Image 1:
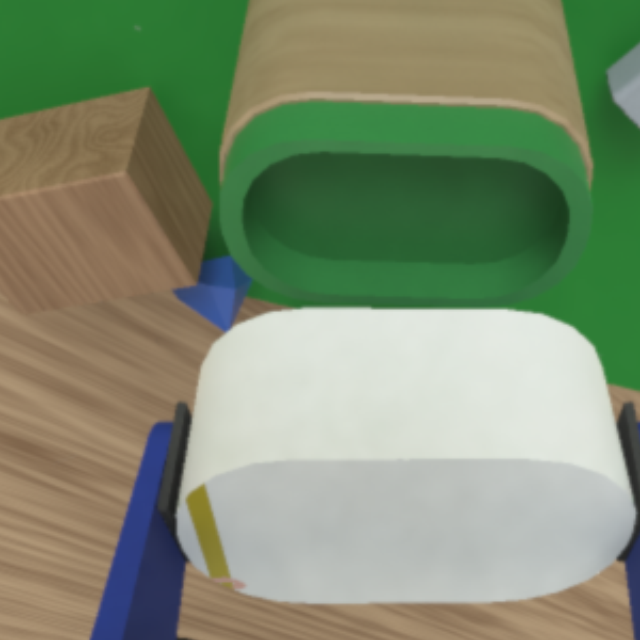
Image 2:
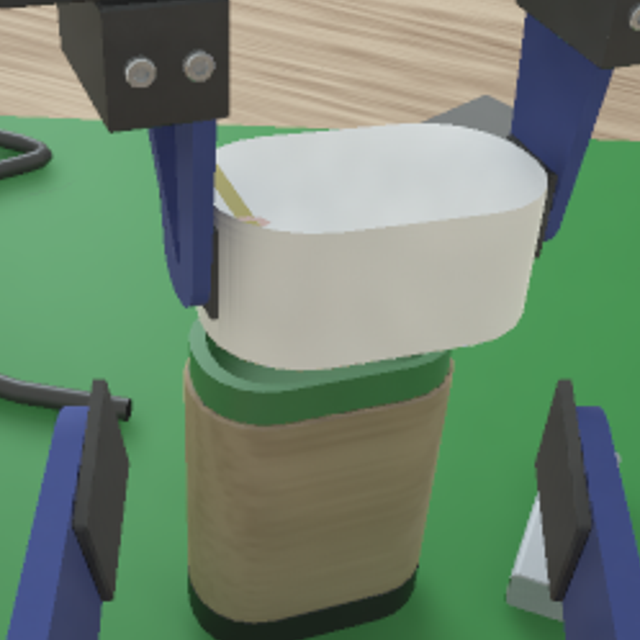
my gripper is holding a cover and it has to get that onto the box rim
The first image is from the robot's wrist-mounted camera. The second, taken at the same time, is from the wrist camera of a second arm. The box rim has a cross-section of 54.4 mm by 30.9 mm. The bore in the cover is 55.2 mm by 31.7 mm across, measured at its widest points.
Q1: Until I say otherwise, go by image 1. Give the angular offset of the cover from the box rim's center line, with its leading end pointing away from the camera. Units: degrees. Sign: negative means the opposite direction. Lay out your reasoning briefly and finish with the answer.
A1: If it were straight, the cover would be seen about 53° from end-on
It's seen about 49° from end-on
Its tail end leans 53 - 49 = 4° towards the camera, so its leading end points away from the camera
Answer: 4

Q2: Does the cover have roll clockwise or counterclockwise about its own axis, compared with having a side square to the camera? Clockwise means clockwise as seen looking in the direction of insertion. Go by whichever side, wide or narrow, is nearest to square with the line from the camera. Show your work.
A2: Across its leading end, its midline runs from (203, 396) to (597, 397)
Square to the camera, that would run from (205, 403) to (599, 390)
So it's rolled about 3° clockwise
Answer: Clockwise

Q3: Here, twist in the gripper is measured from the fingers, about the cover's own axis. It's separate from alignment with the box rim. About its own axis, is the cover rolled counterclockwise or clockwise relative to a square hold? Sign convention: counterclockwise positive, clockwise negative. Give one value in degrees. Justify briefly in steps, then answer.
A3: Across its leading end, its midline runs from (203, 396) to (597, 397)
Square in the fingers, that would run from (204, 400) to (598, 392)
So it's rolled about 2° clockwise
Answer: -2

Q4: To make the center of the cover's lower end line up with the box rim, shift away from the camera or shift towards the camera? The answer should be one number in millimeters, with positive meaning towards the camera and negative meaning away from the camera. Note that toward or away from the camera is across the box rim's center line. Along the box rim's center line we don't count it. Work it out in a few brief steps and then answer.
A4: Image 1: leading end at (402, 396), box rim at (406, 232)
Image 2: leading end at (362, 303), box rim at (323, 331)
Let g be the gap along the axis, d the offset away from image 1's camera, and s the offset to the right in image 1
s ≈ -0.5 mm
In image 1 it looks 24.2 mm out along the axis: 0.67 g + 0.74 d = 24.2
In image 2 it looks 5.7 mm out along the axis: 0.8 g - 0.54 d + 0.26 s = 5.7
Solving: g = 18.2 mm, d = 16.2 mm
Answer: 16.2

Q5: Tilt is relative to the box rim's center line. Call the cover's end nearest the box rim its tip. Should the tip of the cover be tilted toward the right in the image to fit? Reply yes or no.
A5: yes
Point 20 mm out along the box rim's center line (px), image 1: (406, 335)
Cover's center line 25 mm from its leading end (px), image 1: (407, 538)
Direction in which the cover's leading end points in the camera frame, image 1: [-0.03, -0.80, 0.60]
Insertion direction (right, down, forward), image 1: [0.00, -0.84, 0.54]
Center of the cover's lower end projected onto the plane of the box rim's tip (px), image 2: (353, 380)
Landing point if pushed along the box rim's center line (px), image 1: (402, 307)

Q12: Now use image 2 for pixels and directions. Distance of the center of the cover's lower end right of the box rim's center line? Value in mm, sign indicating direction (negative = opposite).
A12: 6.8

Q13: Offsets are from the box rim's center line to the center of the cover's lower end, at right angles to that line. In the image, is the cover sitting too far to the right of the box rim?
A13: Yes
